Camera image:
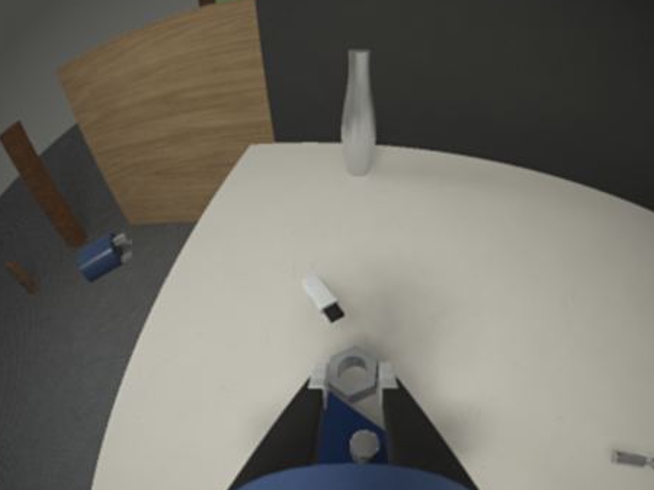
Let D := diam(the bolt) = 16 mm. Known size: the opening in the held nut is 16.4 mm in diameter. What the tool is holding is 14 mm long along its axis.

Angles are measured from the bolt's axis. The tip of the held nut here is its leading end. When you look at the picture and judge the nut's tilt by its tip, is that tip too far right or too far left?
The tip is too far right.

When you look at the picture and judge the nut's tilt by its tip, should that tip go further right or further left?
The tip should go further left.

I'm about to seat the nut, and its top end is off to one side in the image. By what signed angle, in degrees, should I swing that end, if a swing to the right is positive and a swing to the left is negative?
6°

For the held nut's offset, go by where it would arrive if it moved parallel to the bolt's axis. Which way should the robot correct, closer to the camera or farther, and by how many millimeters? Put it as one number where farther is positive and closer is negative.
-35.7 mm

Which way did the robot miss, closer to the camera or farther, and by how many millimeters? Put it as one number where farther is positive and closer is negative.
+35.7 mm

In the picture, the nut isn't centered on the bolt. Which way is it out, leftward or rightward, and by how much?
Leftward, 7.7 mm
